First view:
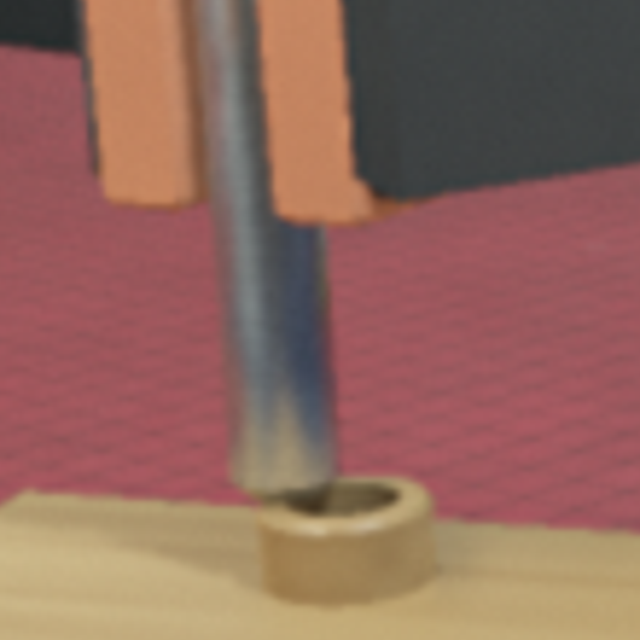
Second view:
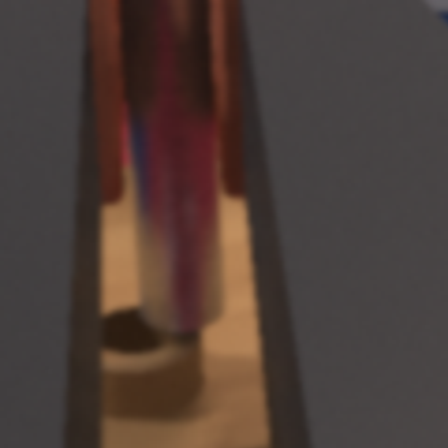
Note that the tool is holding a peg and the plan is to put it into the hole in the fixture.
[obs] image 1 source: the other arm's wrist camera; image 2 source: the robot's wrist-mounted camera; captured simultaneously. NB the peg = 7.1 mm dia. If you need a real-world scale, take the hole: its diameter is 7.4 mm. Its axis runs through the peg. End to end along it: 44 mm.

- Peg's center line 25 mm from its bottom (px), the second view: (166, 48)
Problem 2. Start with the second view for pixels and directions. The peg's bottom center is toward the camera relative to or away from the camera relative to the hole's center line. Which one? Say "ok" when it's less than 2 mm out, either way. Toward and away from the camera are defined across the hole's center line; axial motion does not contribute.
ok
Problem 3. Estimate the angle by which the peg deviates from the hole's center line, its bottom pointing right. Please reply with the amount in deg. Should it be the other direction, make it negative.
1
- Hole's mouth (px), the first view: (343, 500)
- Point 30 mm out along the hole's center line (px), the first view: (306, 28)
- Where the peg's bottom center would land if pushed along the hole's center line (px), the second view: (183, 323)
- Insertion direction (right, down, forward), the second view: [0.01, 0.89, 0.46]
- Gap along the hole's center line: 0.2 mm
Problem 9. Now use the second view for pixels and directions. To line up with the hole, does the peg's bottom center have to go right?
No
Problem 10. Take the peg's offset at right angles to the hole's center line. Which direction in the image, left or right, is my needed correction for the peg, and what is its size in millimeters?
Left, 4.0 mm
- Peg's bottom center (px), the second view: (183, 321)
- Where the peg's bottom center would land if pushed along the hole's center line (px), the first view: (287, 495)
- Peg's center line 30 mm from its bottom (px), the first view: (255, 24)
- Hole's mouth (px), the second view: (134, 330)
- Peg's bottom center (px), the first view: (287, 492)
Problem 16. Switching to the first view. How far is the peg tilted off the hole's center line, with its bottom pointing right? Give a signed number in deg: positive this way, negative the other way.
-1
